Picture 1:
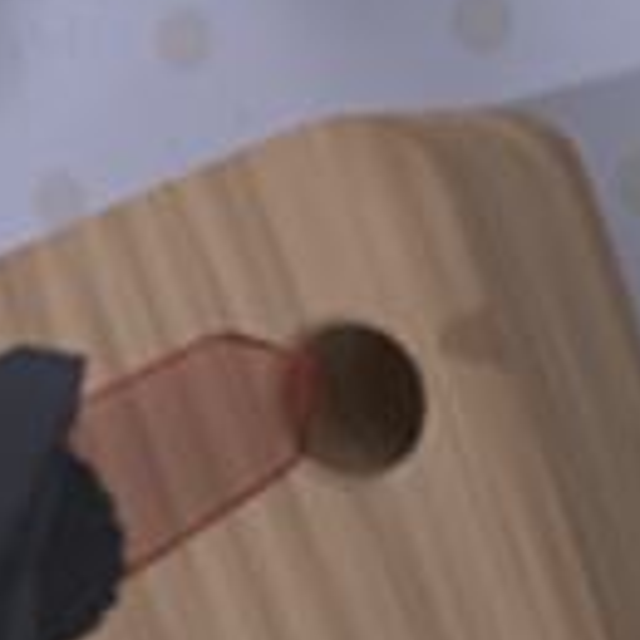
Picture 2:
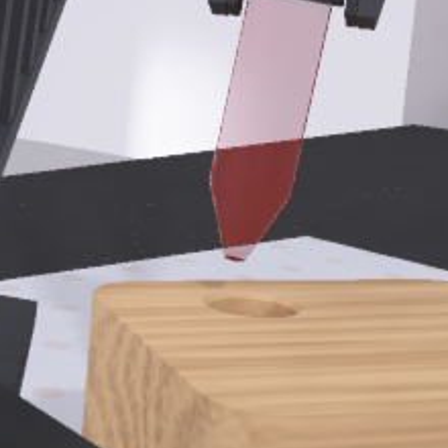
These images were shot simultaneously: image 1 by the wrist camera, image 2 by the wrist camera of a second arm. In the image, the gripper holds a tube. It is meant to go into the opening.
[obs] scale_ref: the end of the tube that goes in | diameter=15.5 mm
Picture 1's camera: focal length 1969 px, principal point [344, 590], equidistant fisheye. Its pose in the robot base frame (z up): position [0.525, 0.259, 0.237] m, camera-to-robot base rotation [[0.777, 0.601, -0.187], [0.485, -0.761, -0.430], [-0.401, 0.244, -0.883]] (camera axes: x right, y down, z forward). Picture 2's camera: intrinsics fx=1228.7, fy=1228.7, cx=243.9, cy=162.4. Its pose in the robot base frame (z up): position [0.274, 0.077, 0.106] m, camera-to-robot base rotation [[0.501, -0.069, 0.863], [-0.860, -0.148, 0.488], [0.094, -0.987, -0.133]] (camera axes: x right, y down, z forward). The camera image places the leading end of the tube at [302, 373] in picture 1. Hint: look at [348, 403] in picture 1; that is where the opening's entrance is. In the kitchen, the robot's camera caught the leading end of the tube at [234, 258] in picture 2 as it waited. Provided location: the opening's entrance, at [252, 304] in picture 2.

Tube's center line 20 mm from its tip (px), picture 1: [206, 428]
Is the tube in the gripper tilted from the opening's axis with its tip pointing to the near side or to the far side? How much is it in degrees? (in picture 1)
Near side, 4°
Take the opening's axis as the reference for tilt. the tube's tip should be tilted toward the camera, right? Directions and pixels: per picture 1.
no
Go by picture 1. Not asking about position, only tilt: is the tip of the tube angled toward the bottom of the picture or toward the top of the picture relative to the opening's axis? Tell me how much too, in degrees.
Up, 5°
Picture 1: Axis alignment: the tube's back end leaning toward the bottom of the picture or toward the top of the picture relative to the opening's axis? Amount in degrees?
Down, 5°
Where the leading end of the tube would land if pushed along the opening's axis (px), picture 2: [230, 304]
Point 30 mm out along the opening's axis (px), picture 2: [267, 148]
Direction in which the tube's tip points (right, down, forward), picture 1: [0.43, -0.35, 0.83]
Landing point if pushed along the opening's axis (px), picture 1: [337, 361]
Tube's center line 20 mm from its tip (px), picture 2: [256, 156]
